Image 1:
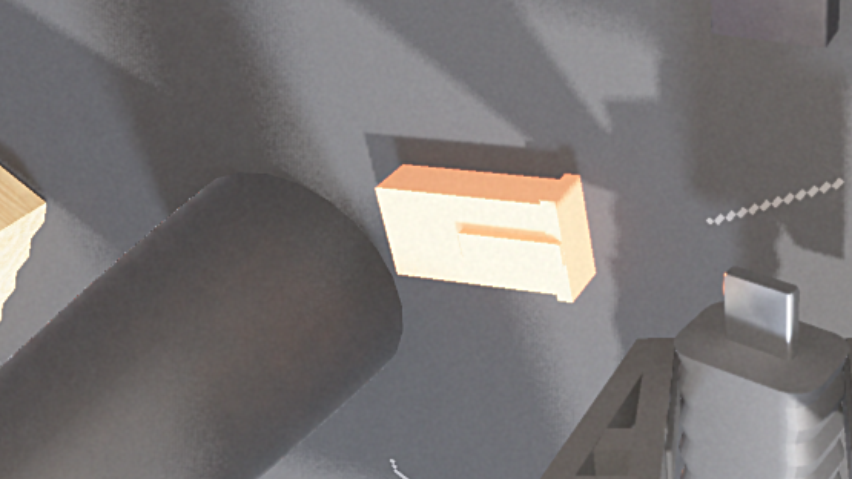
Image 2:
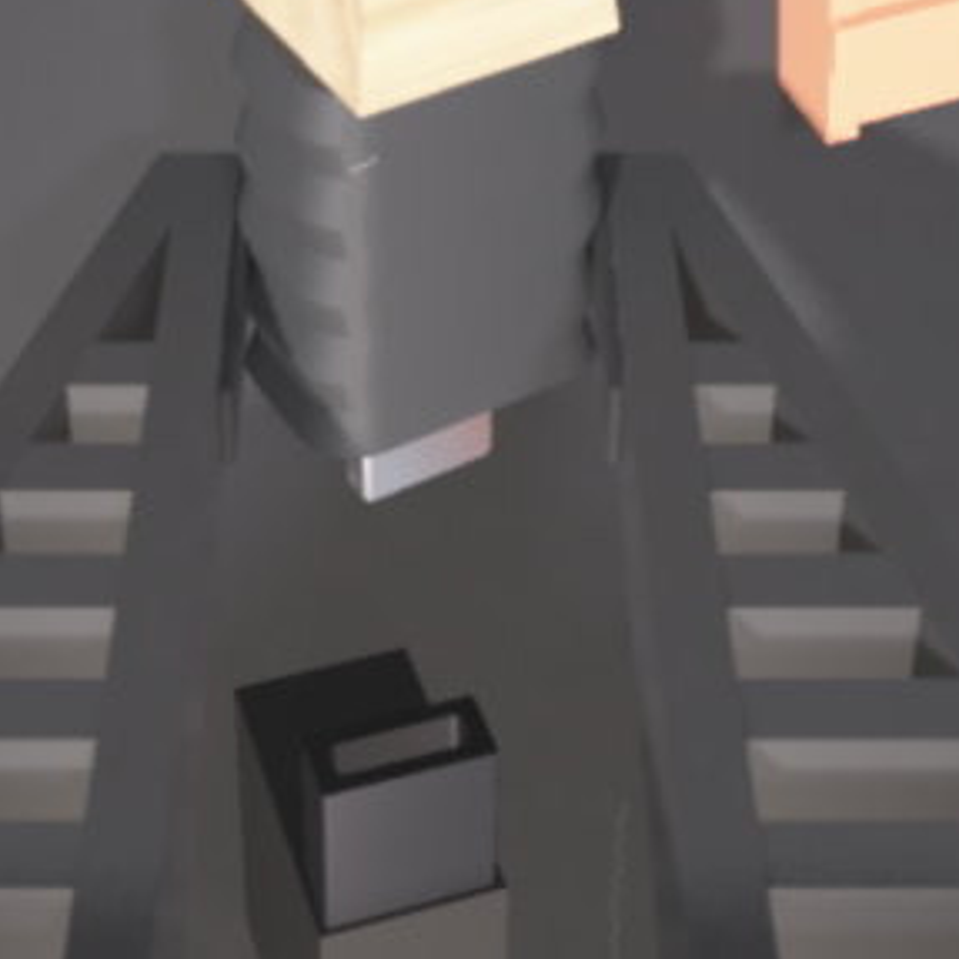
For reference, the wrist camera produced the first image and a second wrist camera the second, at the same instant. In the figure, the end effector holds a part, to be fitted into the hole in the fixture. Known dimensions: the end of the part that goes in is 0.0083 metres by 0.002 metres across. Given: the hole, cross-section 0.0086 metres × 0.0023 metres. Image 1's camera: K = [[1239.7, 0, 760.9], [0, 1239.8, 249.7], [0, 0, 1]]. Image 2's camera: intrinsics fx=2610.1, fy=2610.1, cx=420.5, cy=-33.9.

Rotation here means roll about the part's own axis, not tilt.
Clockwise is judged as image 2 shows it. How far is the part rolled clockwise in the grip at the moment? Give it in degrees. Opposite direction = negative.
-30
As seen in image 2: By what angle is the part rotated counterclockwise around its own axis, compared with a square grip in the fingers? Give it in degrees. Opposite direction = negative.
+30
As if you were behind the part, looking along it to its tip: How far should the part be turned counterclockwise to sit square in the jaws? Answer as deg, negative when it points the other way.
-30
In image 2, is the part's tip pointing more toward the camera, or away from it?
Away
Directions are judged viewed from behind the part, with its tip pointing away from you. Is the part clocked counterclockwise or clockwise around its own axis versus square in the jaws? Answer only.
Counterclockwise
